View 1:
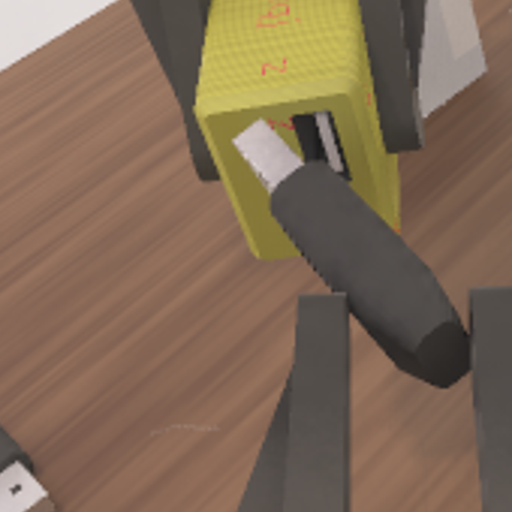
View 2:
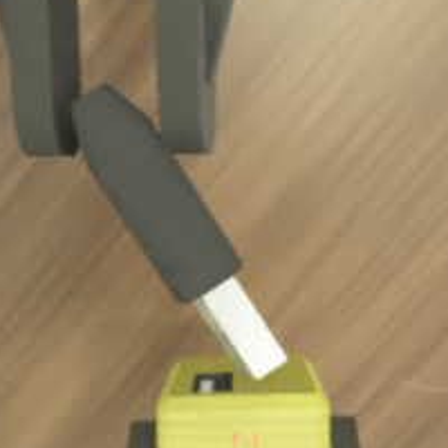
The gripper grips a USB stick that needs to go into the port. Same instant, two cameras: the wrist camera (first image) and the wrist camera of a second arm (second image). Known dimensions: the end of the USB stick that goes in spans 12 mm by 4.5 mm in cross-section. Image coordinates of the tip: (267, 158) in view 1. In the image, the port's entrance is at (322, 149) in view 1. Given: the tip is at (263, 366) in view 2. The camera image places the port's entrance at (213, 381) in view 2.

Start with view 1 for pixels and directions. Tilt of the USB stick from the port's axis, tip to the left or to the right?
Left
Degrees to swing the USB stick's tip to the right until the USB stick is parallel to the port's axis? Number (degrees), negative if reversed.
30.3
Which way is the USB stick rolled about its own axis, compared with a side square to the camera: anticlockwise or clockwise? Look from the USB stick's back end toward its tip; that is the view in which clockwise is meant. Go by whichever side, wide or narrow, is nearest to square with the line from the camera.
Clockwise
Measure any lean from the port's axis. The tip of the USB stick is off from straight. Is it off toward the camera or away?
away
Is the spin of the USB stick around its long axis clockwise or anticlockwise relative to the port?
Anticlockwise
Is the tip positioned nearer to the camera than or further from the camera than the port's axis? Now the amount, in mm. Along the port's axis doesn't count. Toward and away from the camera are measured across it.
0 mm
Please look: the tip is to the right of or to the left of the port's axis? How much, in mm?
7 mm left
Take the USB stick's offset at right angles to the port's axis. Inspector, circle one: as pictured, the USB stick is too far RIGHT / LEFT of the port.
Left
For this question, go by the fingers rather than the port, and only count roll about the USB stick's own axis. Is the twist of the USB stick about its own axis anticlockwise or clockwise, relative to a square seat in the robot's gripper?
Anticlockwise
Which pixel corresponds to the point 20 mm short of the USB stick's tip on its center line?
(351, 251)
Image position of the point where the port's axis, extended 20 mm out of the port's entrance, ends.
(318, 274)
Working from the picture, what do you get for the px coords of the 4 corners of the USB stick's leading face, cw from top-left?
(230, 139), (260, 116), (301, 176), (273, 198)
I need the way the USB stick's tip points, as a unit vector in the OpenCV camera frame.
[-0.55, -0.49, 0.68]
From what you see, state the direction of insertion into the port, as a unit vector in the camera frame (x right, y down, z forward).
[-0.04, -0.67, 0.74]
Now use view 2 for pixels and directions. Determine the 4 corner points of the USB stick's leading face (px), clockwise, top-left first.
(240, 372), (268, 353), (288, 359), (257, 381)
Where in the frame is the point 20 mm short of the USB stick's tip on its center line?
(174, 230)
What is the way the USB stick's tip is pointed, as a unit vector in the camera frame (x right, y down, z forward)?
[0.54, 0.83, 0.10]
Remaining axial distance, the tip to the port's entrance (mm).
2 mm
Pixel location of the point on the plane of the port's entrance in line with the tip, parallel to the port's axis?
(263, 383)
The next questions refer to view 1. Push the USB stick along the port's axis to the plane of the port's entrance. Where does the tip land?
(268, 145)
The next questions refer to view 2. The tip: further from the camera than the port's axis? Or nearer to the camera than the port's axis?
Nearer
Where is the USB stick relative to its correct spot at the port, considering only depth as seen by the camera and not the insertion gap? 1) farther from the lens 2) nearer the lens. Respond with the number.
2
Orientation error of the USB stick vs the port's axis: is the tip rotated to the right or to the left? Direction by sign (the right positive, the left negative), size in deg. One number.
31.8
